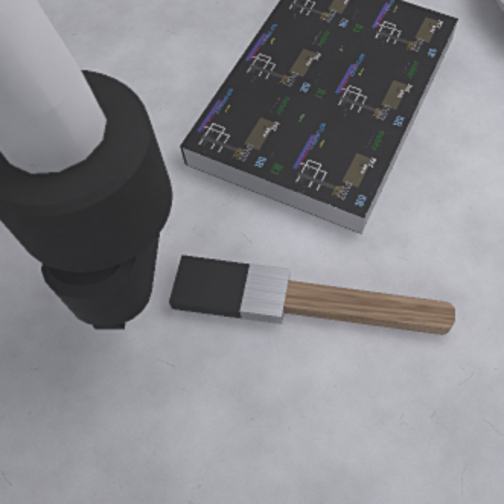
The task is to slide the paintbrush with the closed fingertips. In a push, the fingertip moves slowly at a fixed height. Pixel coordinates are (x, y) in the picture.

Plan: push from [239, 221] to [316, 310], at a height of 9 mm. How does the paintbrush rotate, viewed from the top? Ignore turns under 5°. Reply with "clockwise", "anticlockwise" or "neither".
neither
